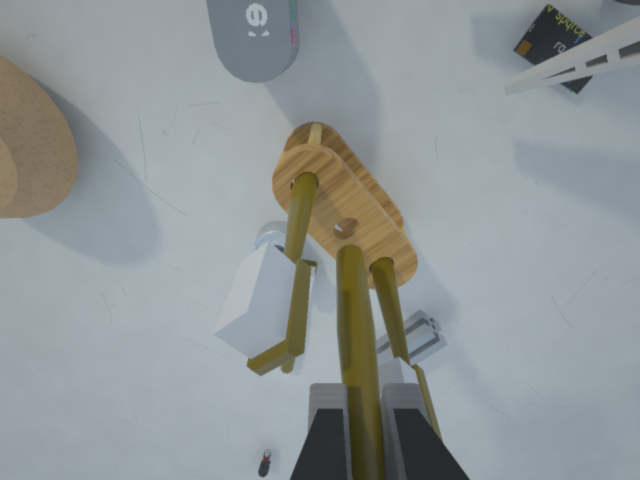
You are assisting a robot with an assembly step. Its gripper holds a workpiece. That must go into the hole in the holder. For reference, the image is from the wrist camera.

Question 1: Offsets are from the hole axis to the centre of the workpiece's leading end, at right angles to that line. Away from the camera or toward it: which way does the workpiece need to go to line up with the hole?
toward
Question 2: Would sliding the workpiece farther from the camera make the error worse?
Yes
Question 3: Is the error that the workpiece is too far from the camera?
Yes
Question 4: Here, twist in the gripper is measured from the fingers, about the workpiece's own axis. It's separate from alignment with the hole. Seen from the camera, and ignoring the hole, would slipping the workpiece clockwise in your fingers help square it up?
Yes
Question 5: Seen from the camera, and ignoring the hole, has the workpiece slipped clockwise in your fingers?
No
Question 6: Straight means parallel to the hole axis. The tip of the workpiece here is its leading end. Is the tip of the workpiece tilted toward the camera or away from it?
away
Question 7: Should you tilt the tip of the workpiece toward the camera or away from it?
toward
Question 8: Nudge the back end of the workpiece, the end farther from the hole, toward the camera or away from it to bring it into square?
Away from it
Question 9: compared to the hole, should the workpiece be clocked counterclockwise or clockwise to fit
counterclockwise
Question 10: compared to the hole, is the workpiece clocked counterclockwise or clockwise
clockwise
